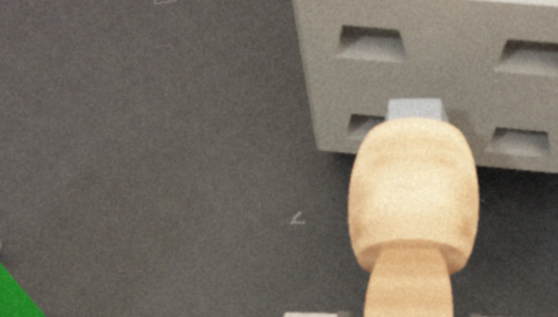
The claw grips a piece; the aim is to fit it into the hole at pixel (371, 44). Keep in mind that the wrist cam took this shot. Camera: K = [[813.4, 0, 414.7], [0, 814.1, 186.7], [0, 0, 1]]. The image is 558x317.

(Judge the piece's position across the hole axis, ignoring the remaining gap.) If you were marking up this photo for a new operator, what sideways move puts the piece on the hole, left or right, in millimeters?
Left, 10.6 mm

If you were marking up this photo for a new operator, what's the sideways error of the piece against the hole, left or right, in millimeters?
Right, 10.6 mm

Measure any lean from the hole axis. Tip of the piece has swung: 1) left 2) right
1

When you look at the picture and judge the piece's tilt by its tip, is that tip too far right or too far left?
The tip is too far left.

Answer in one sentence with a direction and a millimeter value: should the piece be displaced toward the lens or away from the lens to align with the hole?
It should be displaced 5.4 mm toward the lens.

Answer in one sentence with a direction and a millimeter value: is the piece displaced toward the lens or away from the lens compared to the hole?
It is displaced 5.4 mm away from the lens.
